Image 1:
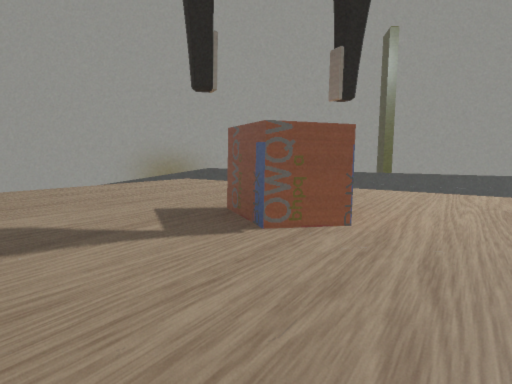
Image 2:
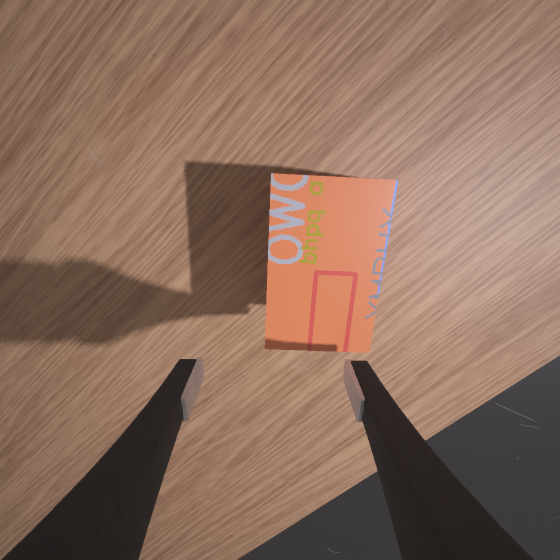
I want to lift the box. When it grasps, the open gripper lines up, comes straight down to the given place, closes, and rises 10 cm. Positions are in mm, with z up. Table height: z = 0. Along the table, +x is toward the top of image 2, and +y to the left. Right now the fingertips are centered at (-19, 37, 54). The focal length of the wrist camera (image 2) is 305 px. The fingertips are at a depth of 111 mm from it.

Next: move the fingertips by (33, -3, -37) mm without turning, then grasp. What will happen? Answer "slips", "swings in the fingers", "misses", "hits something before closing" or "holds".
hits something before closing

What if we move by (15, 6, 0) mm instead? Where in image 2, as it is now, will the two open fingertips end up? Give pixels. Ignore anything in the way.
(182, 329) and (330, 331)

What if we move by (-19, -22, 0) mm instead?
(264, 408) and (396, 409)

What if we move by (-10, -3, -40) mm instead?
(229, 336) and (331, 338)

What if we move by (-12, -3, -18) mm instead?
(222, 365) and (340, 366)

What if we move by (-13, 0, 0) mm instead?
(206, 396) and (341, 397)

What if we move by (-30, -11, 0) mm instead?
(236, 430) and (365, 431)
